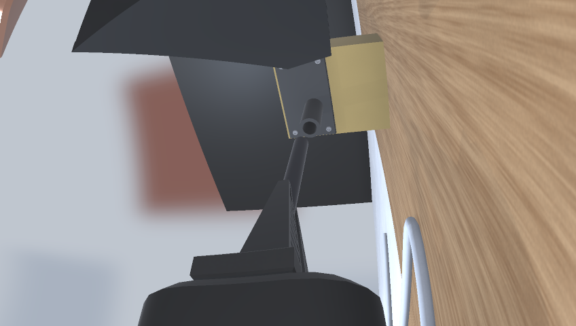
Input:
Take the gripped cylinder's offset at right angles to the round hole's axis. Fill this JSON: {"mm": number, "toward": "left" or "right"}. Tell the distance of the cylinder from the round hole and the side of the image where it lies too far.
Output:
{"mm": 3.3, "toward": "left"}

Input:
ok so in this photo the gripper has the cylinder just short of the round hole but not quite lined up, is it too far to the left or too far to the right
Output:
too far to the left

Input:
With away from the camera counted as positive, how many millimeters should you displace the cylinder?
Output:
1.6 mm
